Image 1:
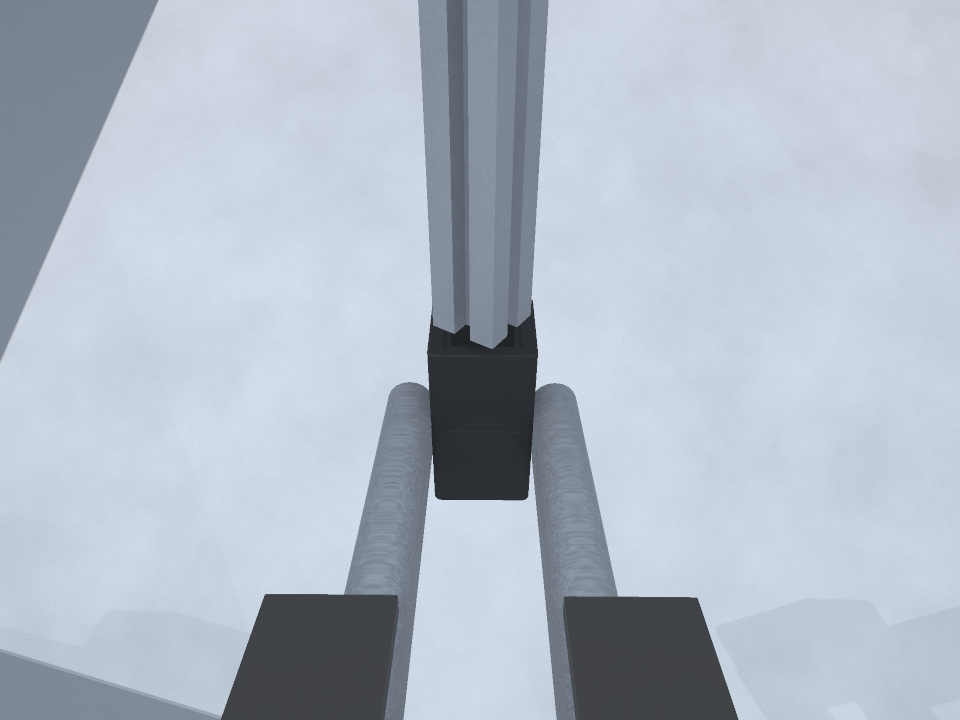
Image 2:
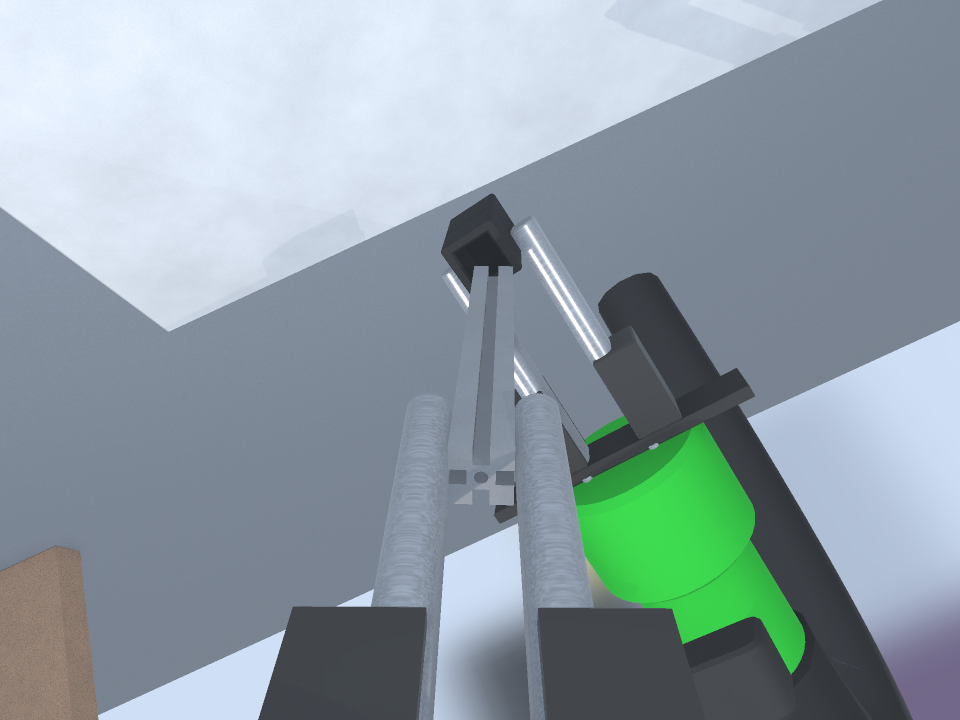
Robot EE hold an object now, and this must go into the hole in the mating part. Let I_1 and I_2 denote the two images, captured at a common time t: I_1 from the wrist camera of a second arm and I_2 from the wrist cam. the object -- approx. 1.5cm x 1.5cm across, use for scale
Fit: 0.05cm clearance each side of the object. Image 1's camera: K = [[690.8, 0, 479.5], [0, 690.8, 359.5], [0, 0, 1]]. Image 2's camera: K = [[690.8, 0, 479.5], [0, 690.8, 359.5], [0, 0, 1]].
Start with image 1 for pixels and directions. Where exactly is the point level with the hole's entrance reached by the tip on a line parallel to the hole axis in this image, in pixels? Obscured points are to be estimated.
(482, 347)
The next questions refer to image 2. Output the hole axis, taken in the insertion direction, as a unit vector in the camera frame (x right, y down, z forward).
[0.04, -0.43, 0.90]
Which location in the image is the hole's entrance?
(481, 259)
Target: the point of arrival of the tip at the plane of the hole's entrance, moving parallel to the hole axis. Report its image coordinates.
(493, 278)
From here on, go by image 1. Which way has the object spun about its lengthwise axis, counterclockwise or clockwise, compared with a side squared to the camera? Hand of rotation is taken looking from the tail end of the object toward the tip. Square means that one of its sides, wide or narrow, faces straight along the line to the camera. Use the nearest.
clockwise
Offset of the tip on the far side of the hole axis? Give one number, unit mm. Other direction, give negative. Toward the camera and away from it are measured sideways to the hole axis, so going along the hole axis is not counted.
-9.1
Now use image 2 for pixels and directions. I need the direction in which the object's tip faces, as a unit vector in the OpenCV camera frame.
[0.04, -0.43, 0.90]
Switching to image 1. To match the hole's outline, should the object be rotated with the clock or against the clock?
against
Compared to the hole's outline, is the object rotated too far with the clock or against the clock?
with
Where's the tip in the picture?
(482, 320)
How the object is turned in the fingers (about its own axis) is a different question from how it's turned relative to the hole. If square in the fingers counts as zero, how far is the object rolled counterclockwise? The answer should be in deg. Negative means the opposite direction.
0
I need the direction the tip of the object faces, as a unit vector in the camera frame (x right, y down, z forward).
[0.00, 0.79, 0.61]
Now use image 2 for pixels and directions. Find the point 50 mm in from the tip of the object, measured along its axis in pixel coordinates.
(490, 335)
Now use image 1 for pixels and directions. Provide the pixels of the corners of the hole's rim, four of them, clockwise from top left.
(449, 304), (516, 305), (518, 344), (446, 344)
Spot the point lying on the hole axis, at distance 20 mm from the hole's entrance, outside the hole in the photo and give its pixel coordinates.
(483, 246)
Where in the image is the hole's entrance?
(482, 323)
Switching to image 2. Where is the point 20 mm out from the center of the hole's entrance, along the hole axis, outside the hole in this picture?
(479, 276)
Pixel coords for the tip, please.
(493, 284)
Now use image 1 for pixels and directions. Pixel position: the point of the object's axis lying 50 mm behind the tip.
(483, 75)
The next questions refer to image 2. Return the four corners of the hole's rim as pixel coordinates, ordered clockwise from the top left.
(453, 254), (487, 232), (509, 265), (476, 285)
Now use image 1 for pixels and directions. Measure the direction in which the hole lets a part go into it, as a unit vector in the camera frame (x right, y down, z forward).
[0.00, 0.79, 0.61]
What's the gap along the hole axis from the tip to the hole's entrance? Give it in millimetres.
7.3 mm
